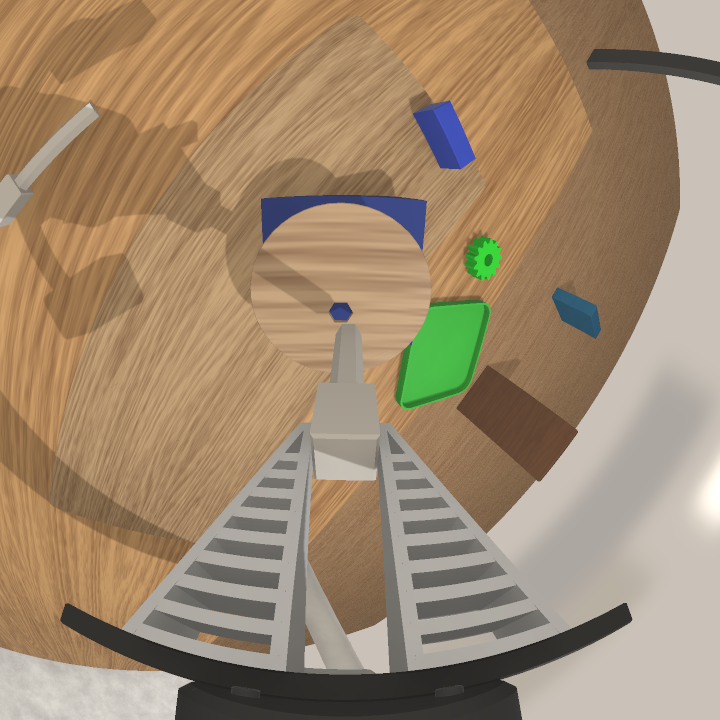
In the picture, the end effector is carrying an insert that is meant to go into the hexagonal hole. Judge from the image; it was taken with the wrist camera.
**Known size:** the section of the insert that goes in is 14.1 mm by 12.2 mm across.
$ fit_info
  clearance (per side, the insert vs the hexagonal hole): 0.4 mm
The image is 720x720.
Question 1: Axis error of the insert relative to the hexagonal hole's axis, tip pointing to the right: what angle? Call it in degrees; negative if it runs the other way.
0.6

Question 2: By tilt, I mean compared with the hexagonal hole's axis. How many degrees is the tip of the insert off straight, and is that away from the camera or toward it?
3.4°, away from the camera

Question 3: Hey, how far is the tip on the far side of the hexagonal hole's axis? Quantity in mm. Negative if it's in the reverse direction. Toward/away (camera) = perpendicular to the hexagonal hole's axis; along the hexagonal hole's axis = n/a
4.6

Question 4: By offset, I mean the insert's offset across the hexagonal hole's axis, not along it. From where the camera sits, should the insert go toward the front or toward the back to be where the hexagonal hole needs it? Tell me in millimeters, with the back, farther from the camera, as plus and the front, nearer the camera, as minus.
-4.6 mm

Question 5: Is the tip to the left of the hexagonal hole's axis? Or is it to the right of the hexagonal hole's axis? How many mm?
right, 5.0 mm

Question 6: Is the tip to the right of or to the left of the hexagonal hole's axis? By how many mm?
right, 5.0 mm

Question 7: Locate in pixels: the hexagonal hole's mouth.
[340, 312]

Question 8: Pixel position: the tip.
[348, 334]

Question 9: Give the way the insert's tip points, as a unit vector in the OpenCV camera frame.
[-0.02, -0.47, 0.88]

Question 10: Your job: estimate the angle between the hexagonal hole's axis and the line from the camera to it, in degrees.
22.8°

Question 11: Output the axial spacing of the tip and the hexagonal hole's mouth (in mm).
19.0 mm

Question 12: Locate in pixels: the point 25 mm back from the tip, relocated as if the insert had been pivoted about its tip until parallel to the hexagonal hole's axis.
[348, 357]
